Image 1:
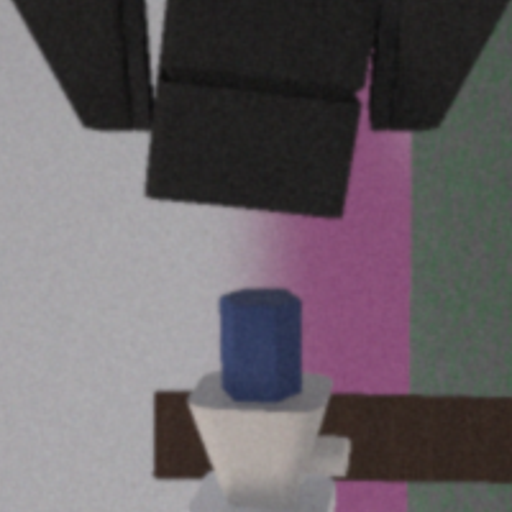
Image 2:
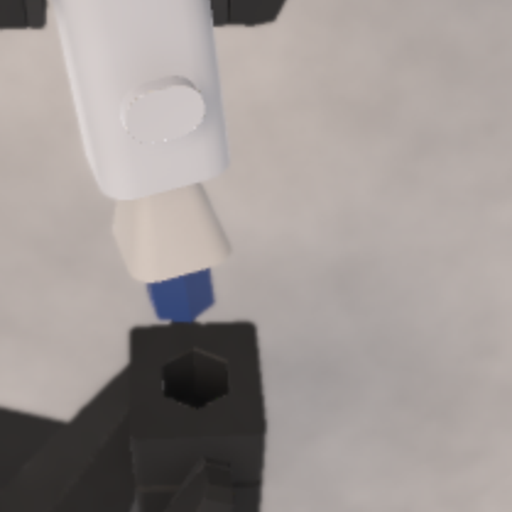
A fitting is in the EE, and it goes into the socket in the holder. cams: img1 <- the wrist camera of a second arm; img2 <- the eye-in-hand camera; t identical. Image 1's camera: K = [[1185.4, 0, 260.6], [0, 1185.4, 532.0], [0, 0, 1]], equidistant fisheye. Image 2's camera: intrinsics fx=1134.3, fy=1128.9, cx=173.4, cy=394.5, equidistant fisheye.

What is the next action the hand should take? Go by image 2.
Tilt the fitting's rear end 6° right and 8° closer to the camera, pivoting on its tip. Turn it 14° clockwise, as seen from its rear end. Move the fitting 1.5 mm right and 3.5 mm closer to the camera. Then guide it straight in.
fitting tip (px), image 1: (260,296)
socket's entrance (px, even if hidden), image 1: (240,184)
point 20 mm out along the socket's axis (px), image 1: (216,362)
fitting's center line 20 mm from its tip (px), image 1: (262,472)
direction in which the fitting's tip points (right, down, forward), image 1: [-0.01, -0.89, -0.45]
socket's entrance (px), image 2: (195,377)
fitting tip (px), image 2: (182,302)
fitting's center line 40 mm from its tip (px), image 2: (133,22)
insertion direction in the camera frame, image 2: [0.03, 0.59, 0.81]
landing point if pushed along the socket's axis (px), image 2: (183,357)
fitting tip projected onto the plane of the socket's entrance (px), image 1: (276,192)
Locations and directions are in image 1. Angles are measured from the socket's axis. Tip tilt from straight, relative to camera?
5° away from the camera.
